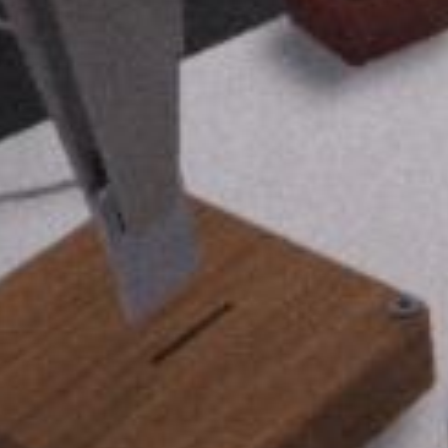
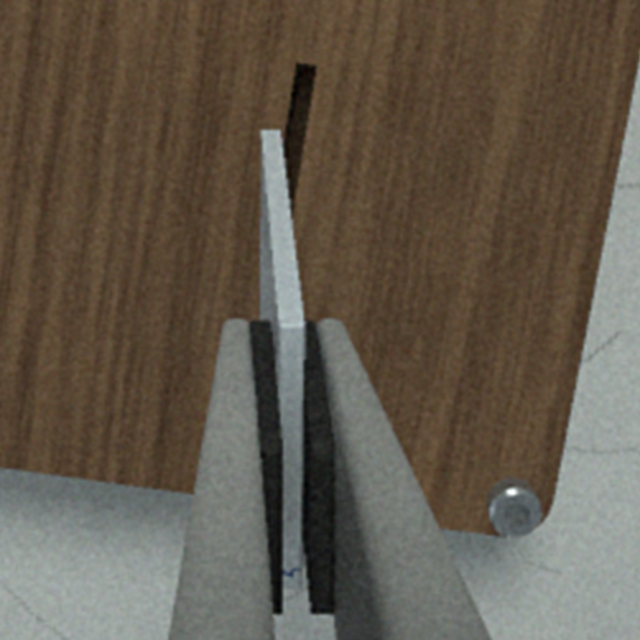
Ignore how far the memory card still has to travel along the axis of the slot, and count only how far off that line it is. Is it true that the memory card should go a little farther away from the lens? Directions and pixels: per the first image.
No

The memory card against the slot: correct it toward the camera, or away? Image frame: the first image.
toward the camera

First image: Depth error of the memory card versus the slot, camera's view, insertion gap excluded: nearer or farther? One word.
farther

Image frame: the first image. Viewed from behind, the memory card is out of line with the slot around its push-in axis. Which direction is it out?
Counterclockwise

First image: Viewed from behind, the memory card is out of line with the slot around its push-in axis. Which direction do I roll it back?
Clockwise

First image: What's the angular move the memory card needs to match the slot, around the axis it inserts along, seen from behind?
8 degrees clockwise

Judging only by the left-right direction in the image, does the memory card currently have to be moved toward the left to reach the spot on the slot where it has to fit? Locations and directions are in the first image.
No

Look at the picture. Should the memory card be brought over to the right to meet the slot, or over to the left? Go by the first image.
right

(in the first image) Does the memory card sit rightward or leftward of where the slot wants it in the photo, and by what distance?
Leftward, 3.5 mm
